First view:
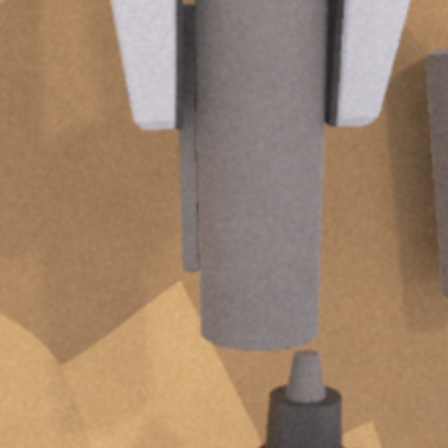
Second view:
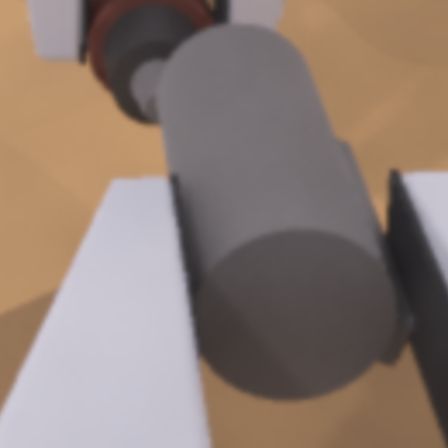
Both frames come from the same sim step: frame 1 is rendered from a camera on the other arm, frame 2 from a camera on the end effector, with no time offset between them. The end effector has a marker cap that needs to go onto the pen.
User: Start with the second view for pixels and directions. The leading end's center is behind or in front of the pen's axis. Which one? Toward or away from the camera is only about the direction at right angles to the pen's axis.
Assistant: in front
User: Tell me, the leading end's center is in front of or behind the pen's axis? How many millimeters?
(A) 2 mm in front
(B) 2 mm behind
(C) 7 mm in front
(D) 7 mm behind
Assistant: A
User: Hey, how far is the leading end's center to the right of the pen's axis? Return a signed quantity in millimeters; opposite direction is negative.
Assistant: 9
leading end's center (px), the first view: (258, 333)
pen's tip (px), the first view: (306, 353)
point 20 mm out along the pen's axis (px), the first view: (310, 227)
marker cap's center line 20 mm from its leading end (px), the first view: (259, 201)
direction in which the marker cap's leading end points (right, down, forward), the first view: [0.04, 0.93, 0.36]
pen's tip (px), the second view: (160, 109)
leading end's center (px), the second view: (234, 94)
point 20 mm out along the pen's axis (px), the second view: (171, 188)
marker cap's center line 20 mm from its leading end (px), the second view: (255, 173)
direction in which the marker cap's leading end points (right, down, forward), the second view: [0.03, -0.44, 0.90]
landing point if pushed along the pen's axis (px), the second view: (230, 77)
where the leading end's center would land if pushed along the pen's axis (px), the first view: (258, 362)
